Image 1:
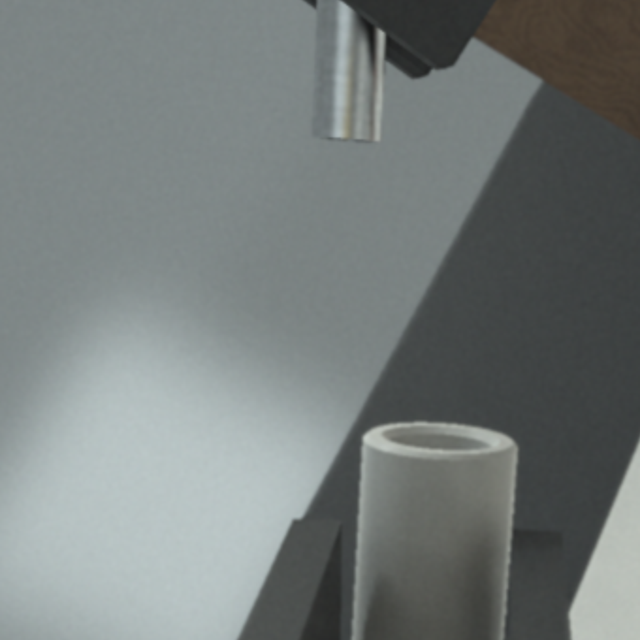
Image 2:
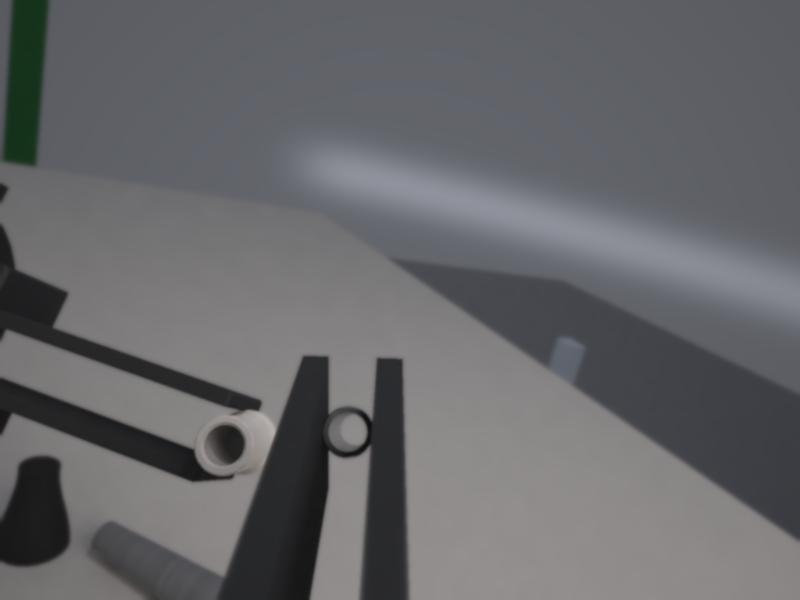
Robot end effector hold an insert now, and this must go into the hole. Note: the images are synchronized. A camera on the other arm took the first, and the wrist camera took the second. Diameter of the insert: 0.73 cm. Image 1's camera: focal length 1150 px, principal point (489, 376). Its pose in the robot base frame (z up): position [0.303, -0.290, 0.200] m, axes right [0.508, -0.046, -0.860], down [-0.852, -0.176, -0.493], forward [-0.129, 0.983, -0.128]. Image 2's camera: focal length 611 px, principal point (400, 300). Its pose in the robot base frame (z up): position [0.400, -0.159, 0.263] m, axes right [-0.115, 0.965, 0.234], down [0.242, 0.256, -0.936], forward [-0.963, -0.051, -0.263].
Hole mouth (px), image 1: (440, 437)
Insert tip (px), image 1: (345, 139)
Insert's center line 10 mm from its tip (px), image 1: (350, 40)
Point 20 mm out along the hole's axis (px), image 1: (456, 197)
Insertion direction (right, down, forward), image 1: [-0.07, 0.99, 0.15]
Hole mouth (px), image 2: (223, 445)
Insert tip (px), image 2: (355, 429)
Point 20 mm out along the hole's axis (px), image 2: (195, 449)
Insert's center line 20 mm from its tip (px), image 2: (349, 431)
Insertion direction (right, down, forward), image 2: [-0.02, 0.19, 0.98]
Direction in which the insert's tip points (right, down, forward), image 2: [-0.02, 0.19, 0.98]
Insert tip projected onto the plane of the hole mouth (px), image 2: (361, 428)
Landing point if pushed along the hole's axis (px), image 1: (333, 378)
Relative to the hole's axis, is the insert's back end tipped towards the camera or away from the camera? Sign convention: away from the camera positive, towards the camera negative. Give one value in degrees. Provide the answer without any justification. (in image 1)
0
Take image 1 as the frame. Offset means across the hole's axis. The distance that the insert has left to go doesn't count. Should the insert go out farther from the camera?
No
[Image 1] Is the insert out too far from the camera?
Yes
